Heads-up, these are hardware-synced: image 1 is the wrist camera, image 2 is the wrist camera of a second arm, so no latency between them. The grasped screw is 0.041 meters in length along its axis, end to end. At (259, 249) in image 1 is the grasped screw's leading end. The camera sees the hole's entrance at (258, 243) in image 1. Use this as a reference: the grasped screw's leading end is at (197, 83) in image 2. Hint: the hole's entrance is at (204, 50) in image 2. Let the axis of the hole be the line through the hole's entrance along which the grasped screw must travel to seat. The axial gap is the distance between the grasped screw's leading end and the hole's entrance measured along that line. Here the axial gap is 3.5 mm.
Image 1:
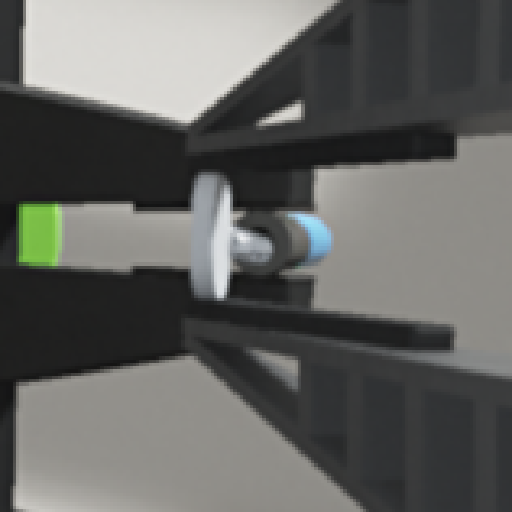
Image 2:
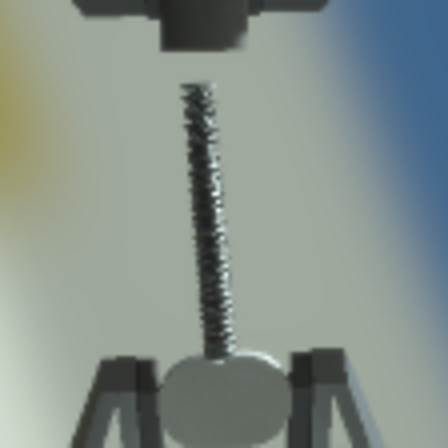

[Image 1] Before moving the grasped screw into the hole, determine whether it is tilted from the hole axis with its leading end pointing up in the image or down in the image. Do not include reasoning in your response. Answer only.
down

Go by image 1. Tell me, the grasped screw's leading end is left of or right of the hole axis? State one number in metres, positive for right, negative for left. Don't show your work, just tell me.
0.0006

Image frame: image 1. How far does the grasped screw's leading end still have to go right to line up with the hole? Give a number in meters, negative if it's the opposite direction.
-0.0006
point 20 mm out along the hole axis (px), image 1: (234, 243)
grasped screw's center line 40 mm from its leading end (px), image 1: (203, 234)
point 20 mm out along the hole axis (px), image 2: (210, 234)
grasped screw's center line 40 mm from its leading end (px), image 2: (228, 440)
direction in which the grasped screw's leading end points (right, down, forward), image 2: [-0.08, -0.99, -0.11]
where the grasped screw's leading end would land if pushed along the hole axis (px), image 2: (196, 50)
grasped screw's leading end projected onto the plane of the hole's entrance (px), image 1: (263, 249)
